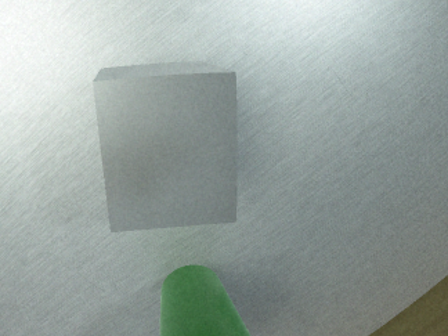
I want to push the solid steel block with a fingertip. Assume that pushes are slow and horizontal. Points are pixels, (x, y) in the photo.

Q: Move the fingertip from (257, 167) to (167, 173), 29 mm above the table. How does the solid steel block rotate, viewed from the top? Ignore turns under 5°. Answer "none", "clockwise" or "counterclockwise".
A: clockwise
